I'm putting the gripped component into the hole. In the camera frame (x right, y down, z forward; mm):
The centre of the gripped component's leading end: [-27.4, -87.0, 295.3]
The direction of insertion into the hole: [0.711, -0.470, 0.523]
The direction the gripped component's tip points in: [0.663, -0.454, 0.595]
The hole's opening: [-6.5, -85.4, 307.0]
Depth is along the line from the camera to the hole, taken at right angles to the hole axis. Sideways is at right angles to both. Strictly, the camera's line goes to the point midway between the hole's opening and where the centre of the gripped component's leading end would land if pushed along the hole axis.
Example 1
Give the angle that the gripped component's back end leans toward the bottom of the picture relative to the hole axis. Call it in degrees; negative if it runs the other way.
-1
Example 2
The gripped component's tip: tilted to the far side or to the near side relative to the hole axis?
far side
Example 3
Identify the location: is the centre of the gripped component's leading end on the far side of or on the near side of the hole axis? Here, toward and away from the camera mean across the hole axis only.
far side
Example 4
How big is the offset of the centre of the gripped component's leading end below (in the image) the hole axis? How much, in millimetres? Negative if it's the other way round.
-12.7
